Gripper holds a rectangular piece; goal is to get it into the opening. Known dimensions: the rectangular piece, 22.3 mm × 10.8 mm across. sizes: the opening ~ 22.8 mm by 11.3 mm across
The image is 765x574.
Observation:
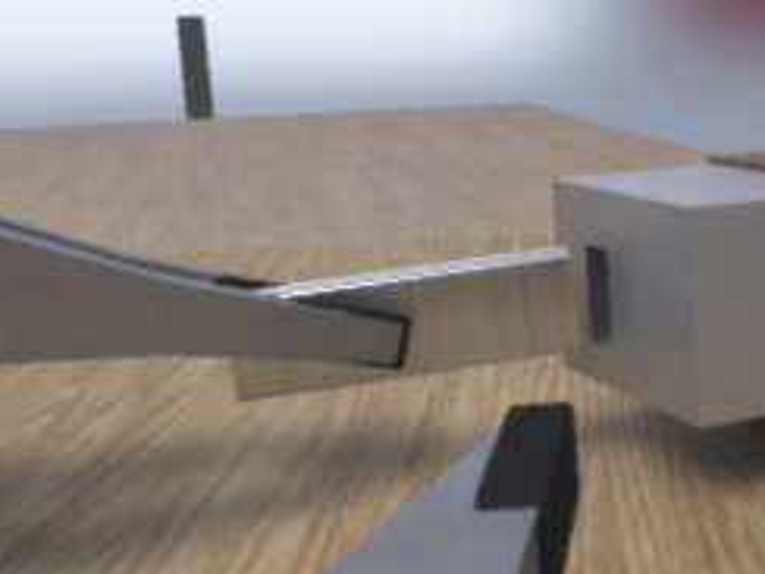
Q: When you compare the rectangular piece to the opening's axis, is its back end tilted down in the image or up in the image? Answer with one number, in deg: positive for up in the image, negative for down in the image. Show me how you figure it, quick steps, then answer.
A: Tip at [574, 297]
30 mm back along its center line: [438, 317]
If it were straight, that would be at [445, 314]
The difference has a component of 1.5 px down in the image
At about 4.61 px/mm, that's 1.5 / 4.61 = 0.3 mm
Its back end leans asin(0.3 / 30) = 1° that way, so its tip points up in the image
Answer: -1
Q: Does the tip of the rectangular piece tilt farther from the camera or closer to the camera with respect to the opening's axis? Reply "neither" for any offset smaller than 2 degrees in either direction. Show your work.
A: If it were straight, the rectangular piece would be seen about 67° from end-on
It's seen about 88° from end-on
Its back end leans 88 - 67 = 21° farther from the camera, so its tip points closer to the camera
Answer: Closer
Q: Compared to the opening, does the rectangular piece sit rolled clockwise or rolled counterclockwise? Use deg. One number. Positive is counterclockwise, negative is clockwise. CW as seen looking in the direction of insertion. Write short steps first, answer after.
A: Across its tip, its midline runs from [567, 248] to [581, 344]
Matched to the opening, that would run from [567, 248] to [581, 345]
So it's rolled about 1° clockwise
Answer: -1
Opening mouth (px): [598, 297]
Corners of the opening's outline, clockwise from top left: [585, 243], [606, 249], [612, 351], [590, 342]
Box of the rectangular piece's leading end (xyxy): [566, 244, 583, 350]
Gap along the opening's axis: 4.0 mm
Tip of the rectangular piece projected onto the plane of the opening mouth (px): [590, 294]
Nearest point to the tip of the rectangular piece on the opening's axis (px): [582, 299]
